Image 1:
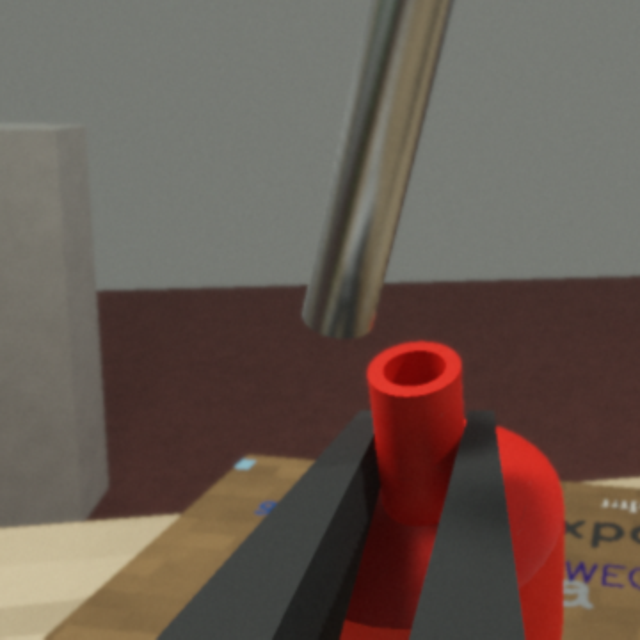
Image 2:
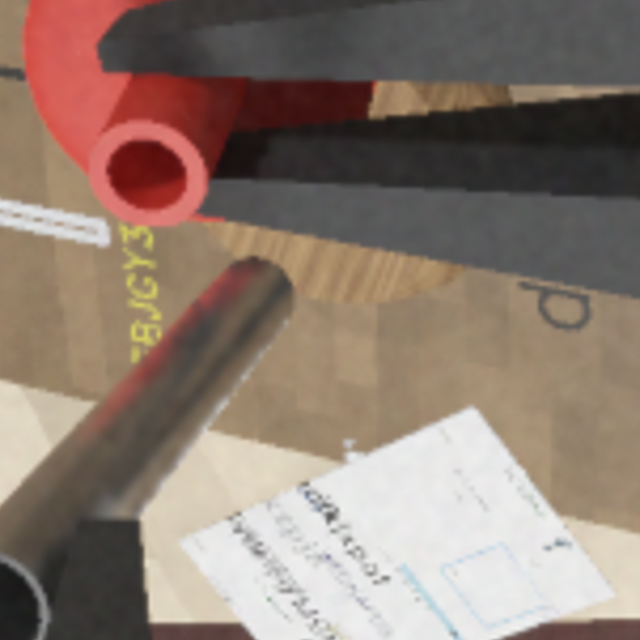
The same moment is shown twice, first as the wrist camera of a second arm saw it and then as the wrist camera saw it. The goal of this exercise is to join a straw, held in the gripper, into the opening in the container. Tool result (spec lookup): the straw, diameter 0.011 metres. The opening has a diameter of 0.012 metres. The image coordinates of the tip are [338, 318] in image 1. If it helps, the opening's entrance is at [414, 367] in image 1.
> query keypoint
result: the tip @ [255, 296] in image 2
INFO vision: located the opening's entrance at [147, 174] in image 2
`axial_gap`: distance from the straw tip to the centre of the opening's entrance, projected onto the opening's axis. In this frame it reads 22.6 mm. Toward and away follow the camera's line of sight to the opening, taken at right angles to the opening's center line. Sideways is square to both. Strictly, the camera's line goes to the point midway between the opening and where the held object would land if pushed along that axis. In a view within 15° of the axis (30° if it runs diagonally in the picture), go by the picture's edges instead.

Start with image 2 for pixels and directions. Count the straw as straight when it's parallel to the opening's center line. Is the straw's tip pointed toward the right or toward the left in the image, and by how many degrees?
Toward the right, 9°
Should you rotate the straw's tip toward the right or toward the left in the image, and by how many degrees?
Toward the left, 9°
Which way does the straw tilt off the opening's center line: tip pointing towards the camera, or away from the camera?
away
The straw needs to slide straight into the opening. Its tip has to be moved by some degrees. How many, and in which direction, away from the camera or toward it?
15 degrees, toward the camera.
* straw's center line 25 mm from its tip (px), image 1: [371, 175]
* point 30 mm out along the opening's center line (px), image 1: [402, 225]
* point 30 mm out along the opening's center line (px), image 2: [94, 290]
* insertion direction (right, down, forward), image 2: [0.13, -0.43, 0.89]
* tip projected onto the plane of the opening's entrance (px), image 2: [283, 209]
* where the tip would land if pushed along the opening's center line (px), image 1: [352, 433]
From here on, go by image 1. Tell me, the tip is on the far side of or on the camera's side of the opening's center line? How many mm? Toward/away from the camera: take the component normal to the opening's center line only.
16.4 mm to the camera's side
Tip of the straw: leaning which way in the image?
Left
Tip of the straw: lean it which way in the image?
Right
